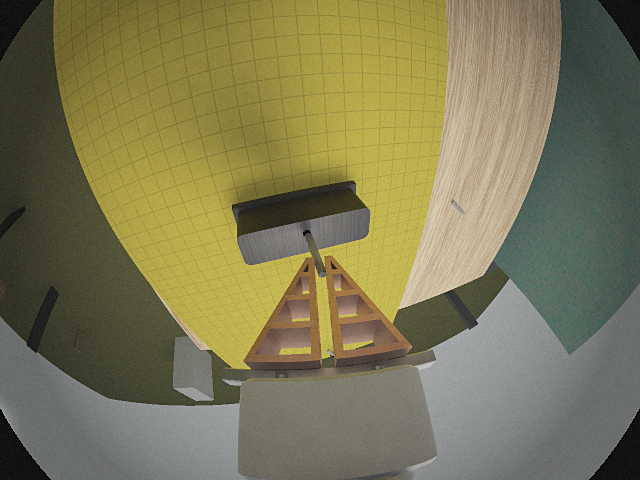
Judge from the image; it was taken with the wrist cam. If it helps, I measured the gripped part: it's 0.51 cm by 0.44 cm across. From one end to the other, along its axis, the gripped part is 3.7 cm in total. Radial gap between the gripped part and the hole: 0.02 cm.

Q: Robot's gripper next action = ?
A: Tilt the gripped part's rear end 4° to the far side, pivoting on its tip. Then slide it straight in.

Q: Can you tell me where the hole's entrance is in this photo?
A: (306, 233)

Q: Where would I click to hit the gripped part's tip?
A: (308, 235)

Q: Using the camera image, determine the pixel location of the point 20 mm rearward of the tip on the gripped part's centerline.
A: (315, 254)

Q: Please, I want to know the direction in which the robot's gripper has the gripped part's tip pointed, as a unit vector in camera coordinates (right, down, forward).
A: [-0.25, -0.55, 0.79]

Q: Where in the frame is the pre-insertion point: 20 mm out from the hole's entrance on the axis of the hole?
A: (314, 253)

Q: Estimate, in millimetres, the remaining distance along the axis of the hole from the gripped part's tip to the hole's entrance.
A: 3.3 mm

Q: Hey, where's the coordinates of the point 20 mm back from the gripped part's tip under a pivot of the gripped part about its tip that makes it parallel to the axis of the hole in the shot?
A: (316, 256)

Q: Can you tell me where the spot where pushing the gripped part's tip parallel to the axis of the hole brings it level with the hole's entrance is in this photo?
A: (307, 232)
